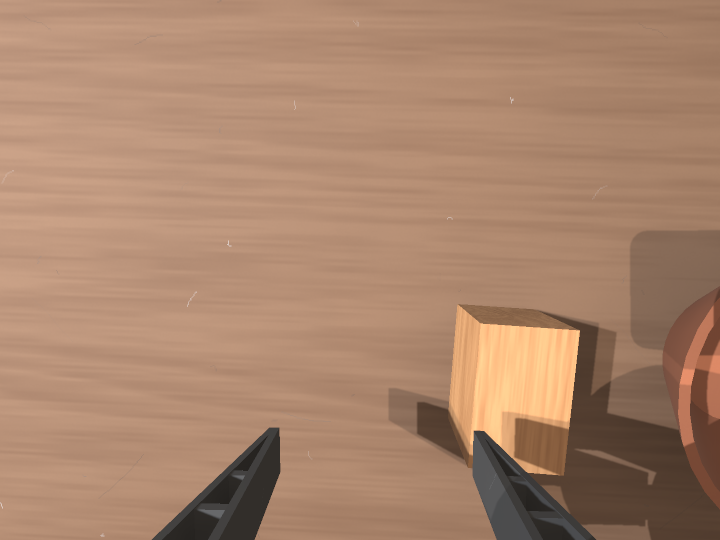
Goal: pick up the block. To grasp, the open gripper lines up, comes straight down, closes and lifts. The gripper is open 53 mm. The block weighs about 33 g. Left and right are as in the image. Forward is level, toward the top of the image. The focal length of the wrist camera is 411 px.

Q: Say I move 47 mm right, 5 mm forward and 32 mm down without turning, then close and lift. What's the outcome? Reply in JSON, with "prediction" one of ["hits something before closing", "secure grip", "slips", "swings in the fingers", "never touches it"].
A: {"prediction": "secure grip"}
